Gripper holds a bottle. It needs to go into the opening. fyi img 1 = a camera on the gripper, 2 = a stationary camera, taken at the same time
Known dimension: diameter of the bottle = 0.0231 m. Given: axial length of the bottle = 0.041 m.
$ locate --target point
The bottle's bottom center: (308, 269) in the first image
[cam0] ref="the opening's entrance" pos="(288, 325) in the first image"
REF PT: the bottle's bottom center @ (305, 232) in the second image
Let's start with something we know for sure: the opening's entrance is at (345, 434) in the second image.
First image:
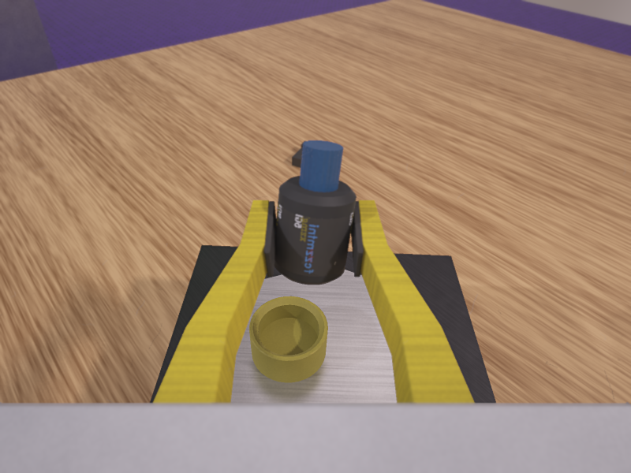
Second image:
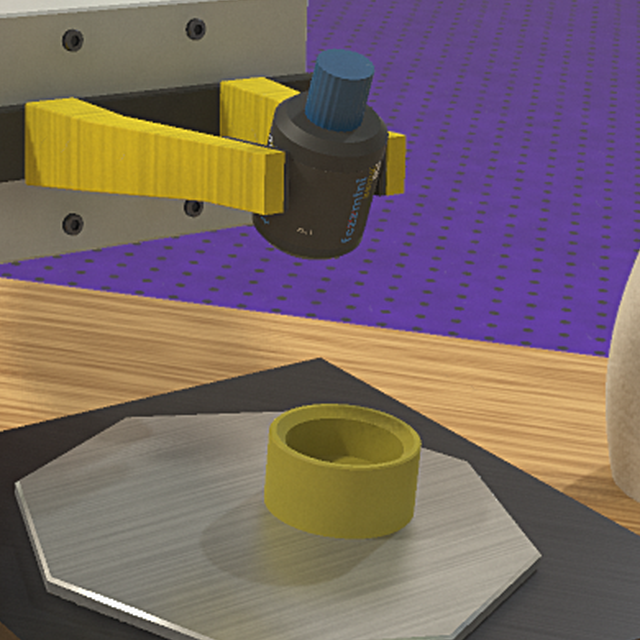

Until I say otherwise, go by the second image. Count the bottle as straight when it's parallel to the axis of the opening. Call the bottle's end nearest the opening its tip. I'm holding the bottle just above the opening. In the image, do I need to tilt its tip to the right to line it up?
Yes
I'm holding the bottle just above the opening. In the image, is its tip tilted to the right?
No
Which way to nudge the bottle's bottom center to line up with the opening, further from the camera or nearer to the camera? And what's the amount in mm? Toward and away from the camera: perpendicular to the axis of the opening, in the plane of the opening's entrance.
2.6 mm nearer
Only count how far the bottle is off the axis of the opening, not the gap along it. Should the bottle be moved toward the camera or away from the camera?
toward the camera
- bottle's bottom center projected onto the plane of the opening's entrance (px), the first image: (305, 346)
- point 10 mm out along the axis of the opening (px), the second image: (349, 391)
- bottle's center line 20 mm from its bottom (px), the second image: (324, 151)
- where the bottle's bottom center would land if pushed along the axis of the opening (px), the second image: (289, 424)
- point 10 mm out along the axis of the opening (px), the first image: (288, 310)
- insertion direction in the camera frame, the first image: [-0.03, 0.75, 0.66]
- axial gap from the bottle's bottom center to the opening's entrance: 43.3 mm
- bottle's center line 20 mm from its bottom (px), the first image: (315, 212)
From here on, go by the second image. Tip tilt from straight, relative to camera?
15° away from the camera.
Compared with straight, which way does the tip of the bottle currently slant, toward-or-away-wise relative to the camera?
Away from the camera
